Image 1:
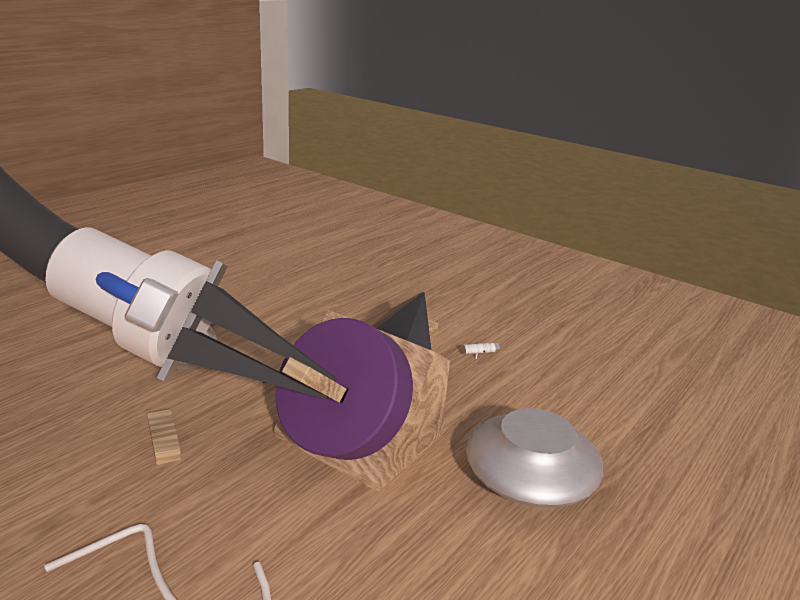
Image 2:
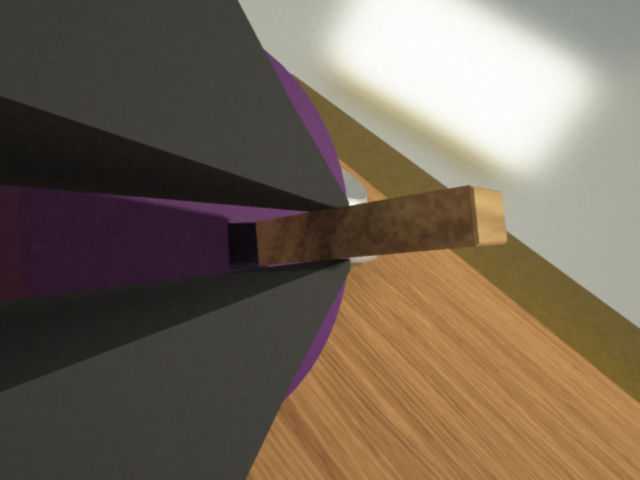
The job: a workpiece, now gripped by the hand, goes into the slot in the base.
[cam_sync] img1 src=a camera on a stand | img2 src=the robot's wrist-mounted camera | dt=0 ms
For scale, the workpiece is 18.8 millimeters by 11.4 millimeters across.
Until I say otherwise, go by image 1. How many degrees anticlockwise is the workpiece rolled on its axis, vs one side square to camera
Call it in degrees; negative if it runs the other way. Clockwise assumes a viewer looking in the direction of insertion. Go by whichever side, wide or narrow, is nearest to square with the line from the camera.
2
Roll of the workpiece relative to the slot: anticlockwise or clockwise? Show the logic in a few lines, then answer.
Across its leading end, its midline runs from (330, 396) to (337, 384)
Matched to the slot, that would run from (330, 397) to (336, 384)
So it's rolled about 2° clockwise
Final answer: Clockwise
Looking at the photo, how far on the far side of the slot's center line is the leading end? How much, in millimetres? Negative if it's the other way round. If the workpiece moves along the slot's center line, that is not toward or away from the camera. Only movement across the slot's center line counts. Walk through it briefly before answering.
Image 1: leading end at (333, 390), slot at (335, 391)
Image 2: leading end at (280, 242), slot at (255, 244)
Let g be the gap along the axis, d the offset away from image 1's camera, and s the offset downward in image 1
s ≈ 0.0 mm
In image 1 it looks 1.4 mm out along the axis: 0.53 g + 0.85 d = 1.4
In image 2 it looks 6.8 mm out along the axis: 0.71 g - 0.7 d + 0.09 s = 6.8
Solving: g = 6.9 mm, d = -2.7 mm
Final answer: -2.7
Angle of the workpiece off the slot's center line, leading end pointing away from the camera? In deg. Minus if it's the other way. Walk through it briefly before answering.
Leading end at (333, 390)
50 mm back along its center line: (300, 372)
If it were straight, that would be at (297, 377)
The difference has a component of 0.3 px nearer to the camera
At about 1.19 px/mm, that's 0.3 / 1.19 = 0.3 mm
Its back end leans asin(0.3 / 50) = 0° that way
Final answer: 0
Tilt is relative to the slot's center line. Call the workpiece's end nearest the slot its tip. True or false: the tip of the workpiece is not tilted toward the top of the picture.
True
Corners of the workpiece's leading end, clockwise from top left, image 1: (328, 380), (345, 389), (339, 401), (321, 392)
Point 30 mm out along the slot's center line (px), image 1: (315, 384)
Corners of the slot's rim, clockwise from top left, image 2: (227, 223), (278, 221), (279, 263), (229, 270)
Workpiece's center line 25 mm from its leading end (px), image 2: (357, 233)
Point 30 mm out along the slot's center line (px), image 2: (345, 243)
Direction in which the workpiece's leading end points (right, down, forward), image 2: [-0.79, 0.10, 0.60]
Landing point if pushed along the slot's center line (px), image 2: (261, 243)
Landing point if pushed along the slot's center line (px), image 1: (338, 392)
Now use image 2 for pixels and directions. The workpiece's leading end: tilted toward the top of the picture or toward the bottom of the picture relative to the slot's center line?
Down
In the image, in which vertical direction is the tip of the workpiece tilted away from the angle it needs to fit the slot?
Down
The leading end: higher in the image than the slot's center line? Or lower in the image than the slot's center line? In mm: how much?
0.3 mm higher
